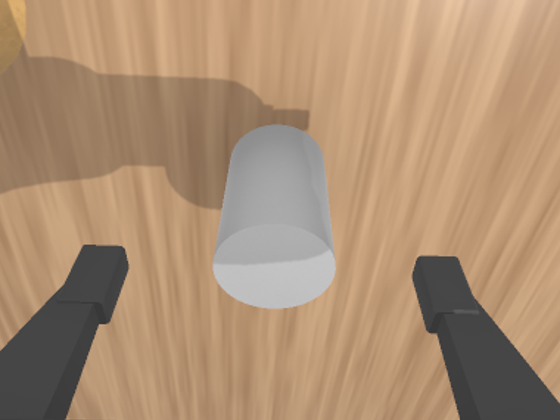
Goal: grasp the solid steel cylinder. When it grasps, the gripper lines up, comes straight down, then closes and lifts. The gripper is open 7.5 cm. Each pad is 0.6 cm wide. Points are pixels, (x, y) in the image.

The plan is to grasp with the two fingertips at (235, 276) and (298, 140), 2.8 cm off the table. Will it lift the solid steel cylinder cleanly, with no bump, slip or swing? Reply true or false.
true
